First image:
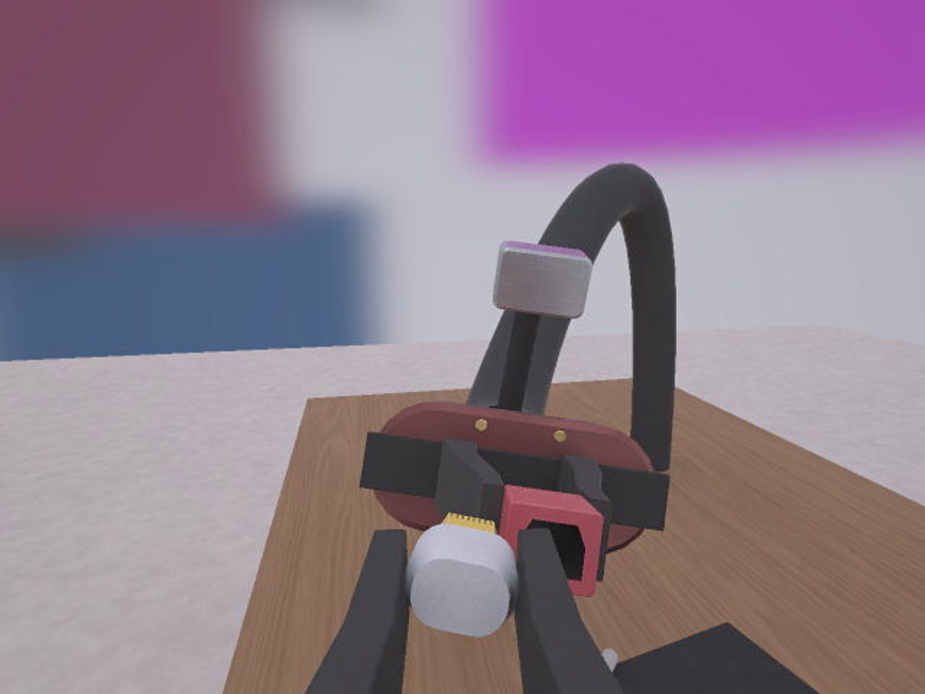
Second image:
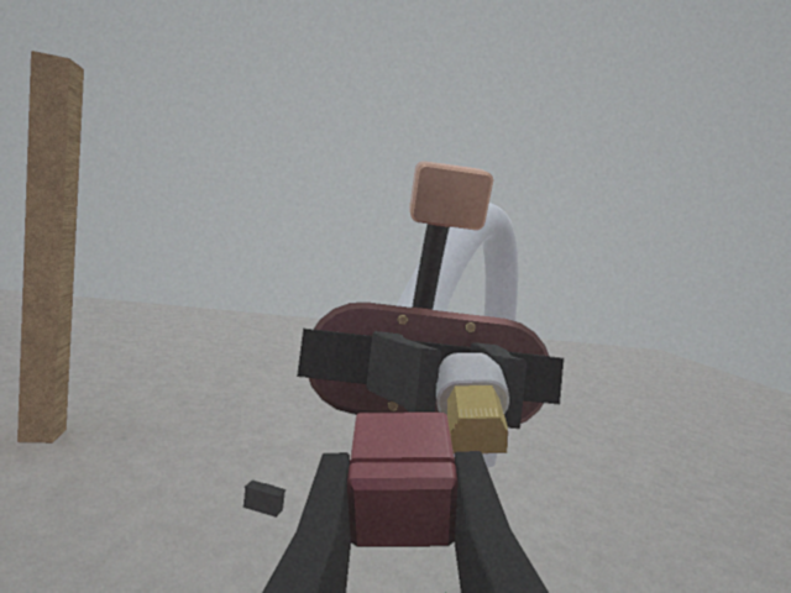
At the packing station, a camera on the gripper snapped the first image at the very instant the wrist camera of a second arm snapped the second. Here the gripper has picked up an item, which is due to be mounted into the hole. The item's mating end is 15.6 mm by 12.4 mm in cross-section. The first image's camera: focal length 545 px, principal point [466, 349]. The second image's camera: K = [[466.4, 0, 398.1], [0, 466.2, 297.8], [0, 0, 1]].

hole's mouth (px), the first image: [551, 549]
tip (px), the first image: [466, 542]
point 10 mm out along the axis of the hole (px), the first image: [558, 562]
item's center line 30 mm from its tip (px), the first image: [460, 588]
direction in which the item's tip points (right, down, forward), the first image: [0.04, 0.07, 1.00]
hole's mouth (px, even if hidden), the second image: [401, 443]
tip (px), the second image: [479, 436]
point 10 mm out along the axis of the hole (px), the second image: [401, 419]
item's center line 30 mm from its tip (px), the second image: [468, 375]
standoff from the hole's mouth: 3.2 mm
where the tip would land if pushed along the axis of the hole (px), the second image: [481, 444]
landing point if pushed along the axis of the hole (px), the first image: [466, 538]
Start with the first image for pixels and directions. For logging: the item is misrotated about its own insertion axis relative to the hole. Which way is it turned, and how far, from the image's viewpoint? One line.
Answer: clockwise 3 degrees
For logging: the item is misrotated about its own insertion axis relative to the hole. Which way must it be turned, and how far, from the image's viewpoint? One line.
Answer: counterclockwise 3 degrees
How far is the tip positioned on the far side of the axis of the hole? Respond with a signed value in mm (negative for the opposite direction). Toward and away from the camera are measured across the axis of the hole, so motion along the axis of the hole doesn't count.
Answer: -8.0
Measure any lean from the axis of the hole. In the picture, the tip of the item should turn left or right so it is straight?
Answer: left
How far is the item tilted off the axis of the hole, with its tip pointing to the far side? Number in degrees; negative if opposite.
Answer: 1
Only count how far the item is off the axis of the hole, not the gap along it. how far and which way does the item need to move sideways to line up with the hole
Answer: 19.4 mm right
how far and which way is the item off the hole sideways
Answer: 19.4 mm left
